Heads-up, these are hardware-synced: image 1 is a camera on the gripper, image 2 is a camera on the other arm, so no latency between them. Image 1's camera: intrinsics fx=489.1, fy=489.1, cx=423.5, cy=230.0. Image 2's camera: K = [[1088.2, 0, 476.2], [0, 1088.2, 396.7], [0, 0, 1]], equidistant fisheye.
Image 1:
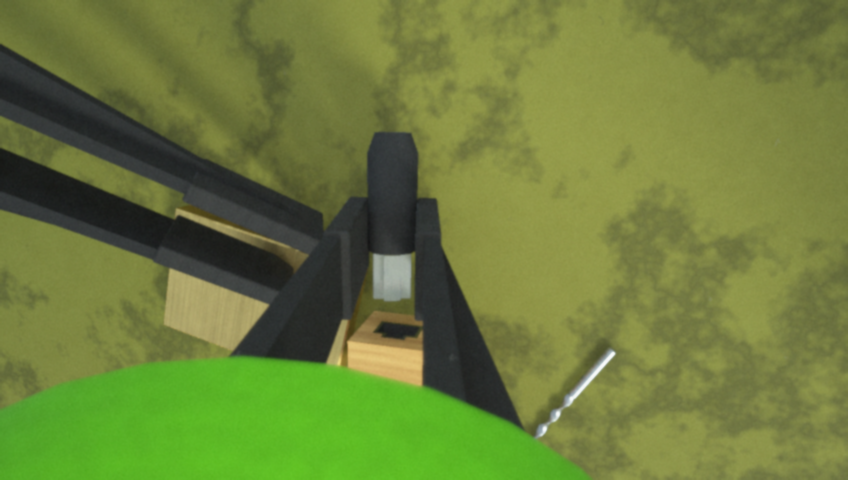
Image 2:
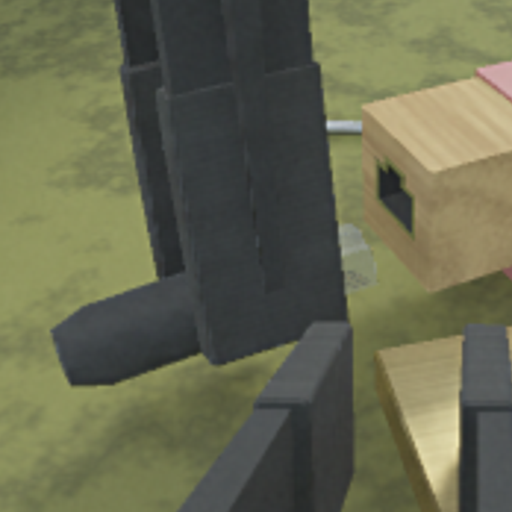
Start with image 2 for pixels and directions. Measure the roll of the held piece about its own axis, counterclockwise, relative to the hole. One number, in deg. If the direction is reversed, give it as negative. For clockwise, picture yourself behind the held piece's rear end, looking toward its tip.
18

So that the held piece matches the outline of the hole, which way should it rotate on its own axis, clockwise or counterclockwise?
Clockwise

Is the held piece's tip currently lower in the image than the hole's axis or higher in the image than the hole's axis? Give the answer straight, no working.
Lower

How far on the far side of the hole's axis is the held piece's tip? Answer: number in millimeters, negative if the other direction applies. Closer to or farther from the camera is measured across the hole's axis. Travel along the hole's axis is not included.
1
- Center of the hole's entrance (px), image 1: (398, 329)
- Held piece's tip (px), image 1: (391, 295)
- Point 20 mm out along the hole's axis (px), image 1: (399, 268)
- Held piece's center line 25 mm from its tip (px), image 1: (392, 219)
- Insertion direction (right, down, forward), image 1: [-0.02, 0.97, 0.23]
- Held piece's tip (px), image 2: (360, 256)
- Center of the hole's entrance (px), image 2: (394, 198)
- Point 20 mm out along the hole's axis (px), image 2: (284, 231)
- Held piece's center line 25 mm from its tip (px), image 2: (219, 303)
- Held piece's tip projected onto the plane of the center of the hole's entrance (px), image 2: (406, 242)
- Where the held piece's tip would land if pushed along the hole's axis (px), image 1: (391, 320)
